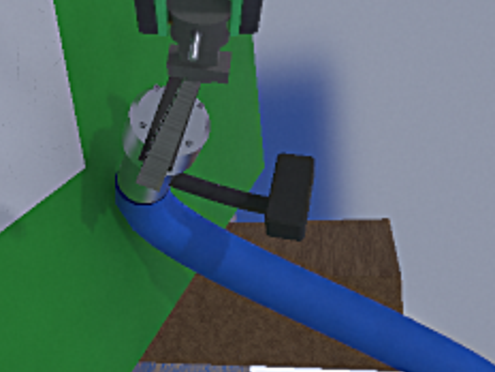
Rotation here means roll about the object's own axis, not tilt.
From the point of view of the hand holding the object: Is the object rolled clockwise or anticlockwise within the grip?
Clockwise
